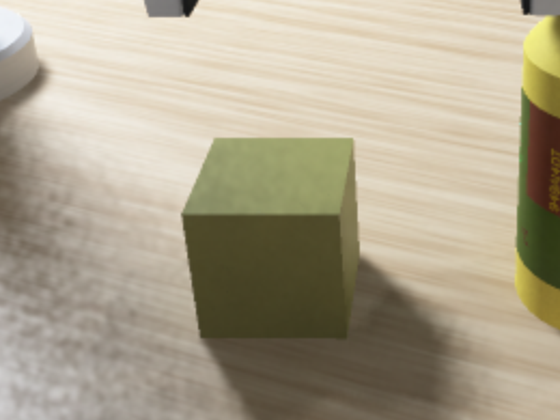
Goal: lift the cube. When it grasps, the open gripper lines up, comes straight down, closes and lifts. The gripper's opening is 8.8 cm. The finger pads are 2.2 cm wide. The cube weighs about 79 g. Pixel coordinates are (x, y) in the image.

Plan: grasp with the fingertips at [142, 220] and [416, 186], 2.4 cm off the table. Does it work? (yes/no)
yes
